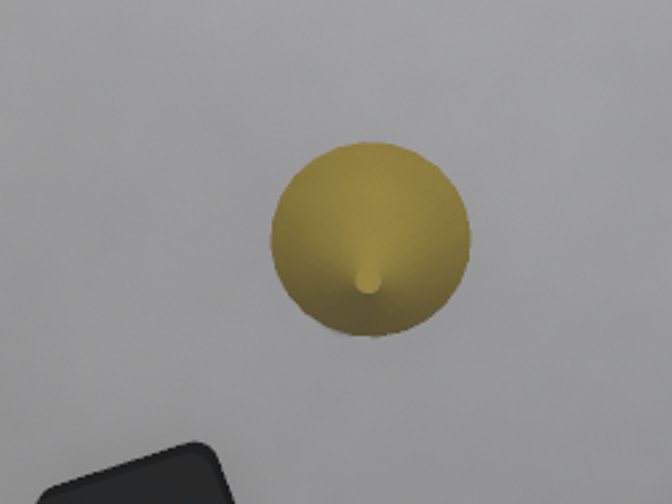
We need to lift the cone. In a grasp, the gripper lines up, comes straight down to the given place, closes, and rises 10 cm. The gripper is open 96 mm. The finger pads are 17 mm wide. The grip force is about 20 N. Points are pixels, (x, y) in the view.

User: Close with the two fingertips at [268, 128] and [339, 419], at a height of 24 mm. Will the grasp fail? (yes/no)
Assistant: yes
